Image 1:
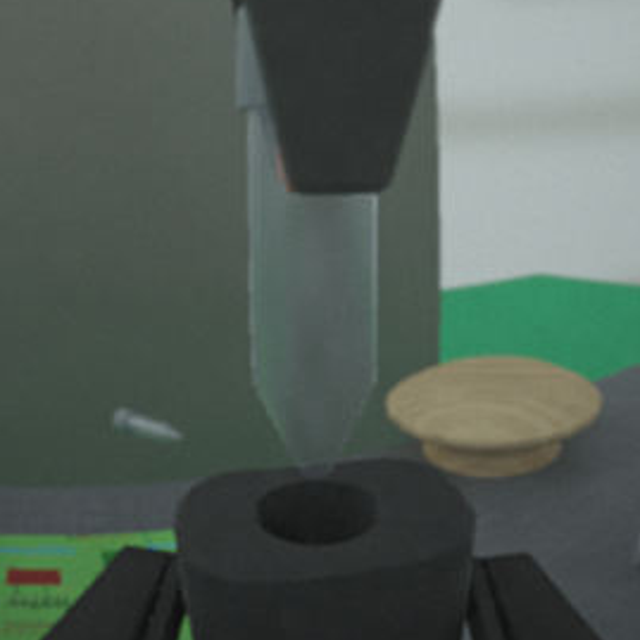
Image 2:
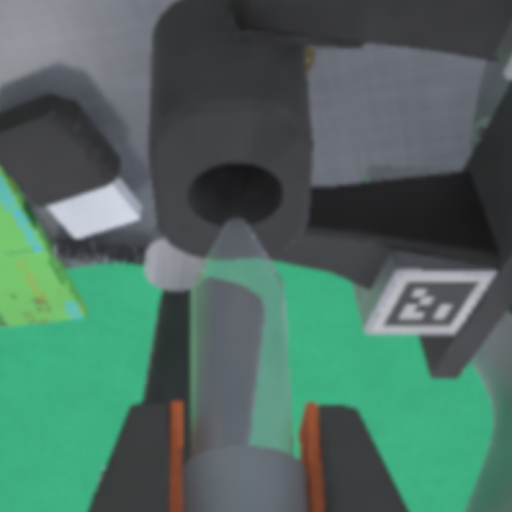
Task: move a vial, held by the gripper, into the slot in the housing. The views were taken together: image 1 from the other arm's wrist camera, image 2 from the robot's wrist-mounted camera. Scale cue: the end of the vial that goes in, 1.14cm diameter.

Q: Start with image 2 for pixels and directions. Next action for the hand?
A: It's lined up and straight, so slide it straight in.
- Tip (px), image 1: [316, 470]
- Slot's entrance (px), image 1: [317, 510]
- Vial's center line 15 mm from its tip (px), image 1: [313, 333]
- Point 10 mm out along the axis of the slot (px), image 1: [315, 428]
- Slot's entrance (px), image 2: [235, 196]
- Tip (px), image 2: [236, 225]
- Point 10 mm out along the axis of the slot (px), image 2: [237, 255]
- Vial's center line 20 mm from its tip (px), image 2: [239, 355]
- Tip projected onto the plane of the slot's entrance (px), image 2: [235, 196]
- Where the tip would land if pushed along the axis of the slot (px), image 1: [317, 510]
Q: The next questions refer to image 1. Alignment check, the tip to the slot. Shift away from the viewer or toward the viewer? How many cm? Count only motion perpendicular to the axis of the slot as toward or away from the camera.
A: 0.00 cm
